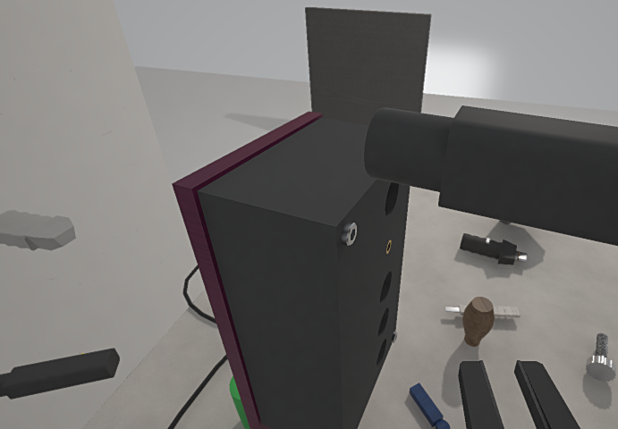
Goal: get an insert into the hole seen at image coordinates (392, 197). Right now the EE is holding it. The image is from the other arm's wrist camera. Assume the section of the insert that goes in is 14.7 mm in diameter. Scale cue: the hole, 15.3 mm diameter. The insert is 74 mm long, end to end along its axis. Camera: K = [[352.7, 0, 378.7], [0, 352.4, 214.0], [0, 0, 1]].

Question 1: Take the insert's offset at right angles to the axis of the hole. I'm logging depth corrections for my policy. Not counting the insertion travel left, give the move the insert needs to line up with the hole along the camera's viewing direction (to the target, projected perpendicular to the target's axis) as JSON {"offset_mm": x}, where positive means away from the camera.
{"offset_mm": 54.2}

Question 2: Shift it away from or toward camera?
Away

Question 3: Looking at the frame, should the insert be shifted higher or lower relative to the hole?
Lower

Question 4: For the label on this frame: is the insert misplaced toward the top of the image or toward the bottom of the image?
Top
